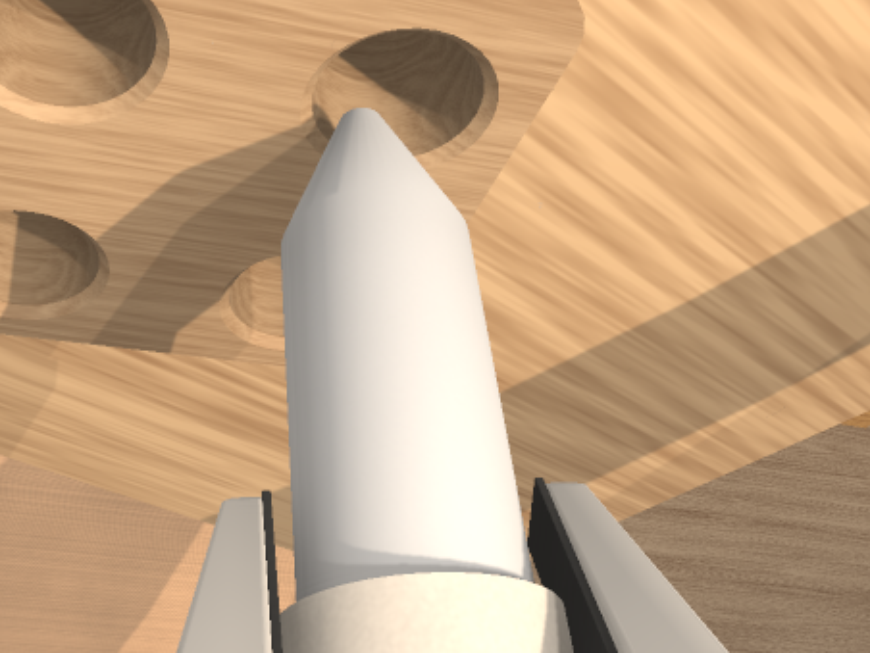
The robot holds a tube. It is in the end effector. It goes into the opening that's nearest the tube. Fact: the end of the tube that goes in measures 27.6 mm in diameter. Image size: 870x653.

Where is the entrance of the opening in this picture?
x=399, y=107
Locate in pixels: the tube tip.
x=360, y=122
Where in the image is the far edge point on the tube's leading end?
x=363, y=136
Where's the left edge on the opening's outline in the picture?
x=313, y=123
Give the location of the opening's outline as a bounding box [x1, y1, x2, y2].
[312, 39, 486, 167]
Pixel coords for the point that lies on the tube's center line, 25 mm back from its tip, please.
x=374, y=247
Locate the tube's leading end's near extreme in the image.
x=357, y=108
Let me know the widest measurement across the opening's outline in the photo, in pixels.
176
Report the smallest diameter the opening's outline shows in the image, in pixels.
126
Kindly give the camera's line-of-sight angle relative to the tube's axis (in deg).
47
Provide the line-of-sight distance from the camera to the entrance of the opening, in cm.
17.1 cm
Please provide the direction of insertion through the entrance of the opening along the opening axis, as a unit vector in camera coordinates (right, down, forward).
[-0.05, -0.73, 0.68]
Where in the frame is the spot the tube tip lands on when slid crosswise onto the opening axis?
x=400, y=113
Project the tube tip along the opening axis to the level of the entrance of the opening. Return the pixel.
x=359, y=116
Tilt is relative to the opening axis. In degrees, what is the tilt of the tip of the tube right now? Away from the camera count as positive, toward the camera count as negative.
-3°
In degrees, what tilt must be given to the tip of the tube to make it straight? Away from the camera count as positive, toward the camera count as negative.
+3°
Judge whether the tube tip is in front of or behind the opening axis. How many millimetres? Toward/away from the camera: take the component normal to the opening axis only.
0 mm
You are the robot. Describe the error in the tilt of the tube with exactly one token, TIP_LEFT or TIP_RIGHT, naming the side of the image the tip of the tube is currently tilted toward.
TIP_RIGHT
